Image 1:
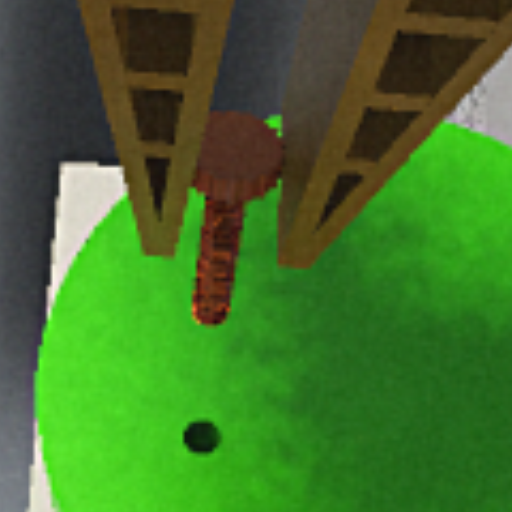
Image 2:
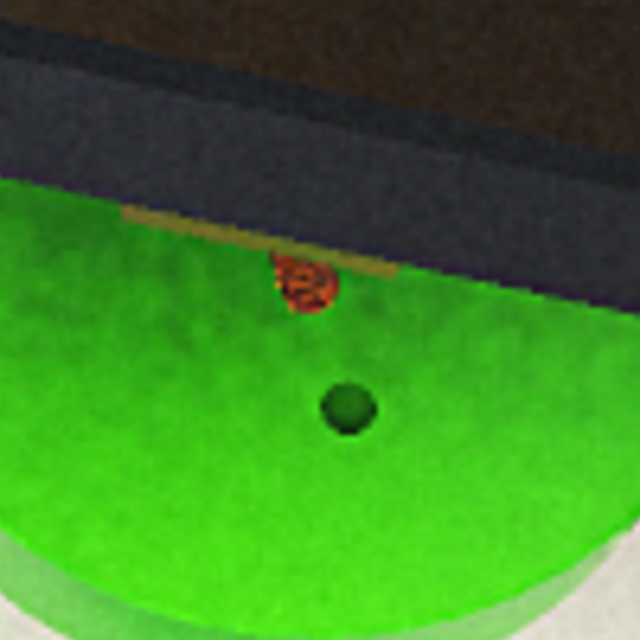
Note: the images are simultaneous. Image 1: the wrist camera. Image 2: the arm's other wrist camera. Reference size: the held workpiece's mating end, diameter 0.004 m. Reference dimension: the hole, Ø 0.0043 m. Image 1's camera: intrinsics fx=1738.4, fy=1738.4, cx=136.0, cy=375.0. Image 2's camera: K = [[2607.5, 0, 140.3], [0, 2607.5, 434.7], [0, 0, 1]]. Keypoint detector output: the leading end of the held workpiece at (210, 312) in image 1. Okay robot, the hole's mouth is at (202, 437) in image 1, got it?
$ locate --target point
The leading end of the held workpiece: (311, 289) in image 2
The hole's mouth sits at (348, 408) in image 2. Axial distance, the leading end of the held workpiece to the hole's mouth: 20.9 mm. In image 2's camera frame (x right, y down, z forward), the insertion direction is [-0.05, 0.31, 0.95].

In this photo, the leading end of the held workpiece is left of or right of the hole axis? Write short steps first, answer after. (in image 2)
Tip at (311, 289), hole at (348, 408)
Gap along the axis ≈ 20.9 mm
Pushed straight in, it lands at (280, 390)
Its miss has a component of 70.2 px left
Scale that way ≈ 13.17 px/mm
Offset = 70.2 / 13.17 = 5.3 mm
So: Left
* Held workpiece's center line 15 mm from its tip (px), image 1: (224, 207)
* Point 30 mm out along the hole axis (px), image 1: (207, 320)
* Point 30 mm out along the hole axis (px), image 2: (406, 258)
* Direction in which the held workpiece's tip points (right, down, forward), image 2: [0.21, 0.42, 0.88]
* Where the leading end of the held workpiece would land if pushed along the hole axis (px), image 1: (206, 393)
